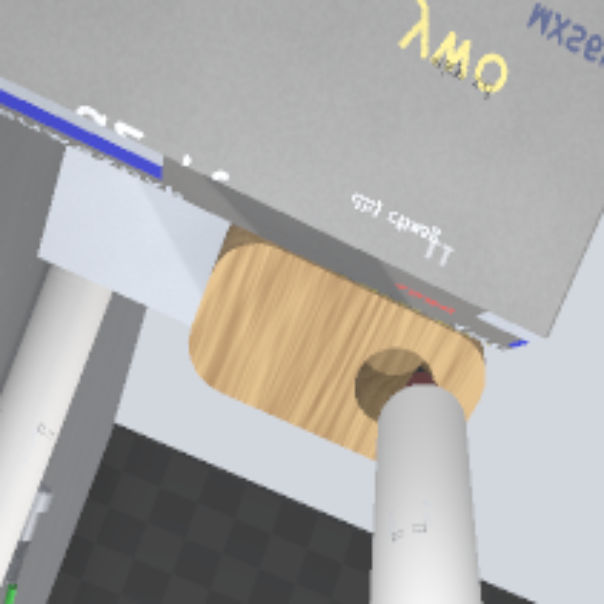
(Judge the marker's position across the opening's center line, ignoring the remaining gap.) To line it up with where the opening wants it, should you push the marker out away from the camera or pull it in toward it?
Push out
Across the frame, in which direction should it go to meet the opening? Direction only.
left
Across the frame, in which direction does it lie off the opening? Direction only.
right
